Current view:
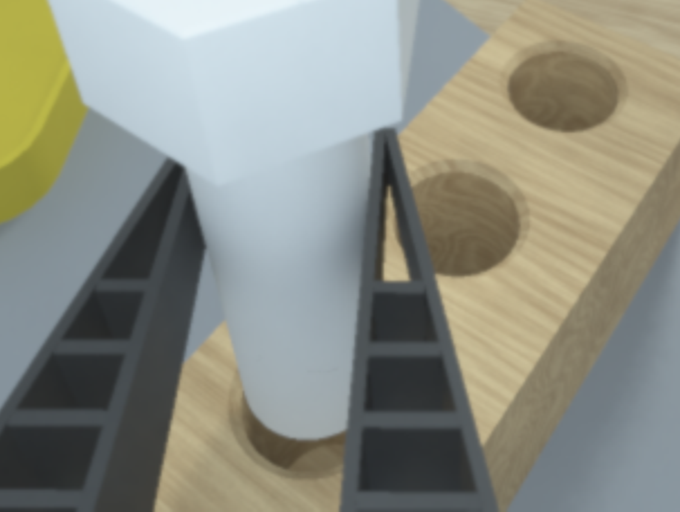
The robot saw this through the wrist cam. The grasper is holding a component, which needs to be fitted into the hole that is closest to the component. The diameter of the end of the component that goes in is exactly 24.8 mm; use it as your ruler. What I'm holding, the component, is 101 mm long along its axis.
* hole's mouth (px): [314, 391]
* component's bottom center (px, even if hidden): [315, 374]
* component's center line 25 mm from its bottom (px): [302, 293]
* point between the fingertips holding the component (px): [295, 153]
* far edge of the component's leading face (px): [306, 322]
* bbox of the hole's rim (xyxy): [239, 324, 388, 467]
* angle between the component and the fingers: 90 deg
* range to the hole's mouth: 19.2 cm
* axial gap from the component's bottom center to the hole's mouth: 6 mm
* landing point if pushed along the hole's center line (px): [318, 391]
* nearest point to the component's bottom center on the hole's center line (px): [311, 374]
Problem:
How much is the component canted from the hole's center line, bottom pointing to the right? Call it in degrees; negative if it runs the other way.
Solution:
0
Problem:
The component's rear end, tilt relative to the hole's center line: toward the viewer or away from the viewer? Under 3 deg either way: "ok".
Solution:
ok
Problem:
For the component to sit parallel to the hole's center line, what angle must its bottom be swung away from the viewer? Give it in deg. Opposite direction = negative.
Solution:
0
